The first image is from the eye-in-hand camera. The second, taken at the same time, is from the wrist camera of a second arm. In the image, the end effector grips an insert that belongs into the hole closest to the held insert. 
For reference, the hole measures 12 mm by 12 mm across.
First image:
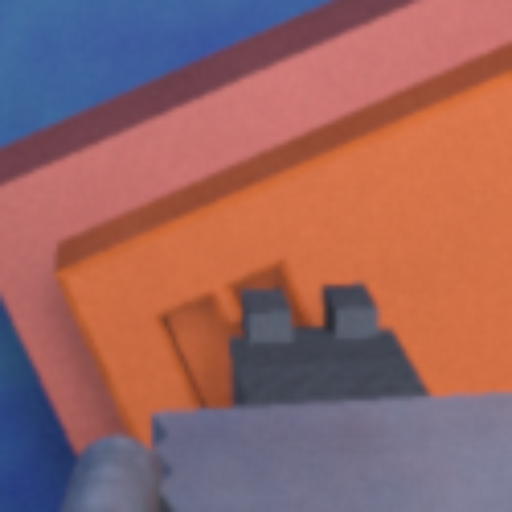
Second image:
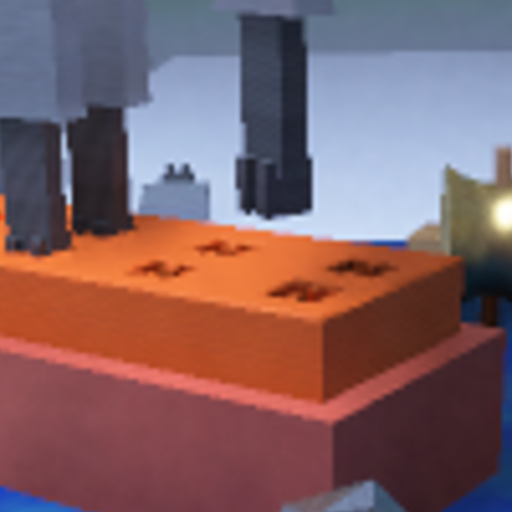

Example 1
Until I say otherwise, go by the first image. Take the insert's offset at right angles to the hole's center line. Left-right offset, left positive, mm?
-4.0 mm
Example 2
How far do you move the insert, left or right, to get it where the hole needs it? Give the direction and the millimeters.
4.0 mm left
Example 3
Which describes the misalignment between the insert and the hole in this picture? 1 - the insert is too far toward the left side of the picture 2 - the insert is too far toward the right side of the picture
2
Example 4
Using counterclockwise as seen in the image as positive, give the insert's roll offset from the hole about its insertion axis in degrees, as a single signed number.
-21.1
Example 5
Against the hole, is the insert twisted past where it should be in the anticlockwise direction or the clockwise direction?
clockwise
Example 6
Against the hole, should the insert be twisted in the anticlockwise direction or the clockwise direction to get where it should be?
anticlockwise
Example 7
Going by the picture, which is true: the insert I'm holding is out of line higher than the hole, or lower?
higher
